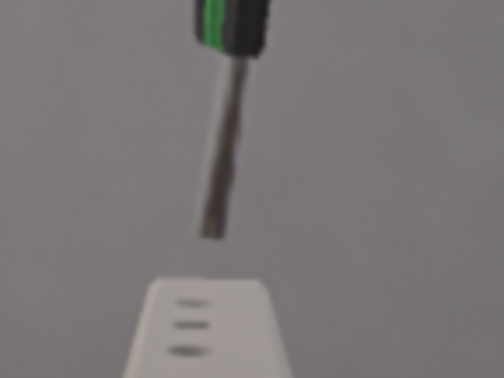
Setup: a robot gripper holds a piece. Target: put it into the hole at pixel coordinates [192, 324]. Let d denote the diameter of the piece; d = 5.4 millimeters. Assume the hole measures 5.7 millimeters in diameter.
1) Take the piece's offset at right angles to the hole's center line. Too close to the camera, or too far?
Too far.
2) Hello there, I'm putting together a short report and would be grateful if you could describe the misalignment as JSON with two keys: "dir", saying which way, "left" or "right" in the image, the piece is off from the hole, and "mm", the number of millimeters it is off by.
{"dir": "right", "mm": 2.1}
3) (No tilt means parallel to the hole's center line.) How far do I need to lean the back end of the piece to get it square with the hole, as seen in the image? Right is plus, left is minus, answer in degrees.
-8°
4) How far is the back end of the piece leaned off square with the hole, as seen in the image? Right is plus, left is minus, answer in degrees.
8°
